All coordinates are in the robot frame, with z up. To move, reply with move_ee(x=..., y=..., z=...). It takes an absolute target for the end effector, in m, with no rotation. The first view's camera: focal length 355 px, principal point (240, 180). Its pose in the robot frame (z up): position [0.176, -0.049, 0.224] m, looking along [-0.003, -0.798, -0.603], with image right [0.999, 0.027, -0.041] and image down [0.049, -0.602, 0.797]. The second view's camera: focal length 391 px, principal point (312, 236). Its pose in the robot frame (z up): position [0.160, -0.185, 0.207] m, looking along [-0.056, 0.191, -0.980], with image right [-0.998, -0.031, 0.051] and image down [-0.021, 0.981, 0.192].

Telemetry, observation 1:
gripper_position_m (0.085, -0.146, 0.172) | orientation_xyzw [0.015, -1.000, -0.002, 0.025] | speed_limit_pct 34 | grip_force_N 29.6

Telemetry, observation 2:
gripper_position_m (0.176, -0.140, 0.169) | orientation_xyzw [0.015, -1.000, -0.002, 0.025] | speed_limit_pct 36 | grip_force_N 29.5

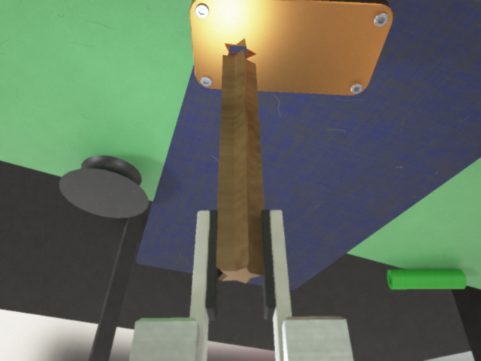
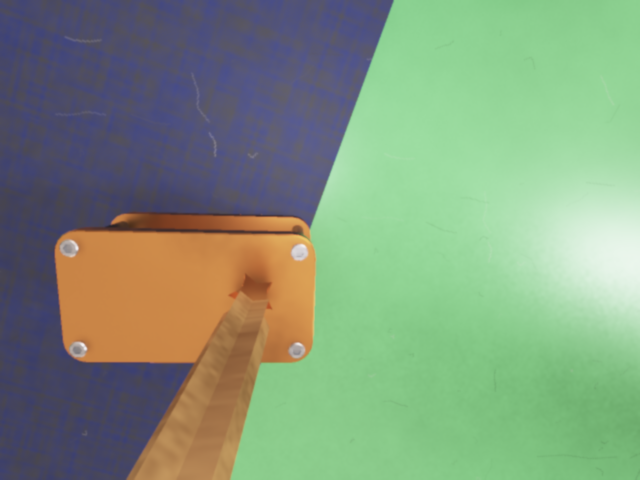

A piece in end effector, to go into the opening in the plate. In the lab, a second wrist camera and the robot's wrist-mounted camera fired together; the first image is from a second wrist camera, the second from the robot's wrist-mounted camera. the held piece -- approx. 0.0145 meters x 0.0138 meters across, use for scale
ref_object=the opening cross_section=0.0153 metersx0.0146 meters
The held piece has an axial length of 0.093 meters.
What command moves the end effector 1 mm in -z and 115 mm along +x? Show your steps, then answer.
Now at (0.176, -0.140, 0.169)
Move by (0.115, 0.000, -0.001)
x: 0.176 + 0.115 = 0.291
y: -0.140 + 0.000 = -0.140
z: 0.169 - 0.001 = 0.168
Answer: move_ee(x=0.291, y=-0.140, z=0.168)
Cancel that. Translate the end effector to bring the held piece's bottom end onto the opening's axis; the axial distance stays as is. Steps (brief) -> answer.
Now at (0.176, -0.140, 0.169)
Move by (0.000, -0.002, 0.000)
x: 0.176 + 0.000 = 0.176
y: -0.140 - 0.002 = -0.142
z: 0.169 + 0.000 = 0.169
Answer: move_ee(x=0.176, y=-0.142, z=0.169)
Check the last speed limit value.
36%
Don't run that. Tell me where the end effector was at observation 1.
(0.085, -0.146, 0.172)
